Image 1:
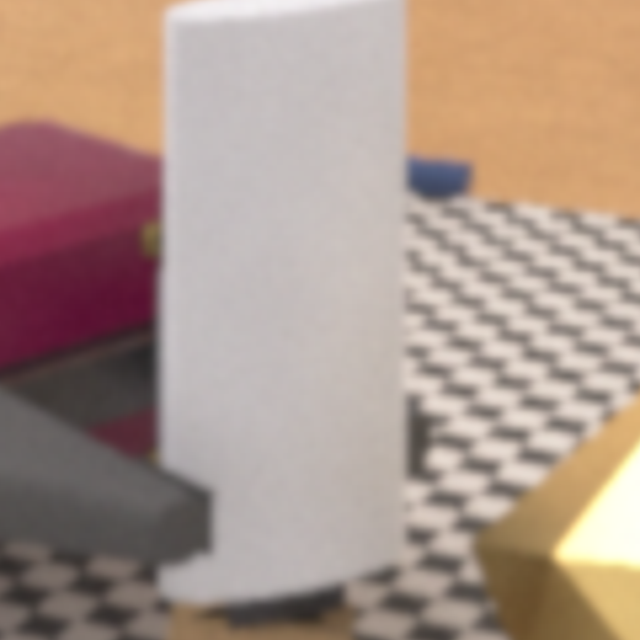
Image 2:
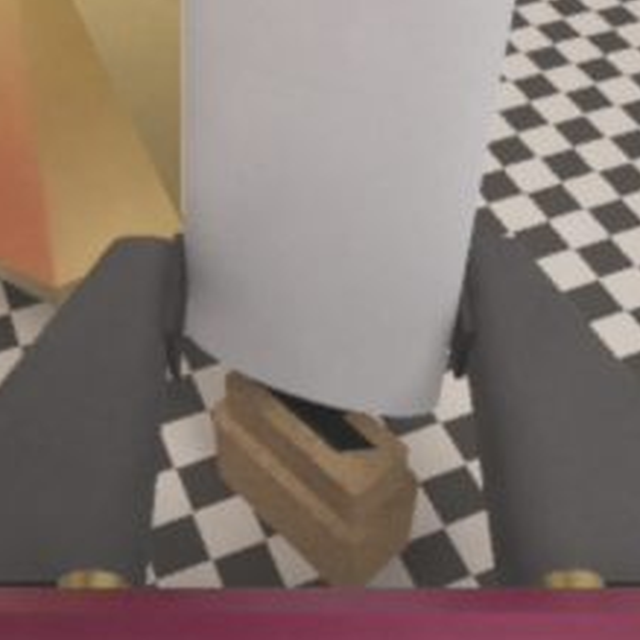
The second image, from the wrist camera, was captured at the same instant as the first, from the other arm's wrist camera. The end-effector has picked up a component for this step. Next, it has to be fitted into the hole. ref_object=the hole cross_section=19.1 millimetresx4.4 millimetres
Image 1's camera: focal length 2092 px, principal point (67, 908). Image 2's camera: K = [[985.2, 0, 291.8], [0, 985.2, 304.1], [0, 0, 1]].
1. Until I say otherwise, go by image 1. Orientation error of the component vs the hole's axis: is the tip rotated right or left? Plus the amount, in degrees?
1.3° right
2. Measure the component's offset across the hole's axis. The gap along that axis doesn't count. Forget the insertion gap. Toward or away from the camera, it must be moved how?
Away from the camera
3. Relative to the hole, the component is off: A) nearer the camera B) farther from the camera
A
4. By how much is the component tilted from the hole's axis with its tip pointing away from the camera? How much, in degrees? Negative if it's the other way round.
2.3
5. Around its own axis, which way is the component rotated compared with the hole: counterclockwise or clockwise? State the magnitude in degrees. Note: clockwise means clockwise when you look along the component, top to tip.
24.8° counterclockwise
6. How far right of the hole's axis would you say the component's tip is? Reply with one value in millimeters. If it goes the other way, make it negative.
2.8
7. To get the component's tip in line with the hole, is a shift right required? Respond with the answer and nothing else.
No
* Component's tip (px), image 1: (283, 615)
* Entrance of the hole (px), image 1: (262, 614)
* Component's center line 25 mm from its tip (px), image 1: (284, 446)
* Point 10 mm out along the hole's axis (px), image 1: (264, 547)
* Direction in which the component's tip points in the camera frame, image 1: [0.06, 0.79, 0.61]
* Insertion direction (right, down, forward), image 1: [0.03, 0.82, 0.58]
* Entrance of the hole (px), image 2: (313, 412)
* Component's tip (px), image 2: (304, 391)
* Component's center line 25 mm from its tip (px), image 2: (316, 255)
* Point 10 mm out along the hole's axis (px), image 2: (315, 363)
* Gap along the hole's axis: 0.5 mm
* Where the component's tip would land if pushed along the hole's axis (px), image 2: (304, 393)
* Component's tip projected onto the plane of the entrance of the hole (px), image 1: (283, 618)
